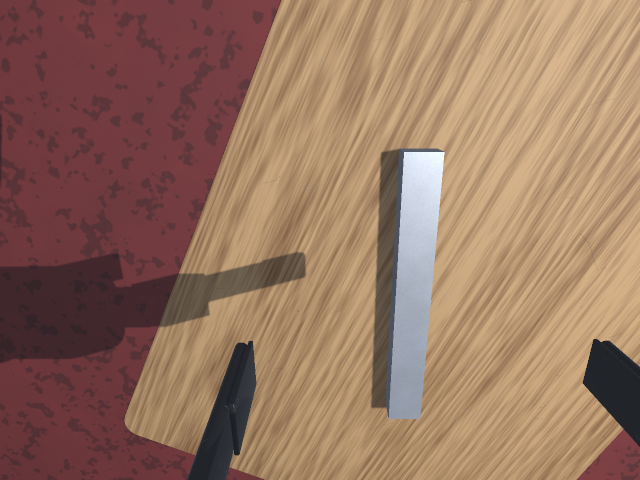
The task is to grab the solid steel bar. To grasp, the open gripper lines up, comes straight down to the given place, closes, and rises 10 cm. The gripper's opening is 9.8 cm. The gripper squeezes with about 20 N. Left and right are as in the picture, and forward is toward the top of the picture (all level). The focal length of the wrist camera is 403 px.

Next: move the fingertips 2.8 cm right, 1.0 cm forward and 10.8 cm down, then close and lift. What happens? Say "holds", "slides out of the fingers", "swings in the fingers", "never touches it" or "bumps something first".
never touches it

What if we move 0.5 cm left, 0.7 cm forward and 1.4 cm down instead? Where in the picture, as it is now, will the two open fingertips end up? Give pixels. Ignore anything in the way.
(244, 317) and (548, 315)

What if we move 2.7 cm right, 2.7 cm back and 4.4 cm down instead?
(339, 351) and (574, 350)

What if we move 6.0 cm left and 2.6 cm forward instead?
(34, 283) and (387, 281)

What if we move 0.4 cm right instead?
(268, 362) and (600, 361)
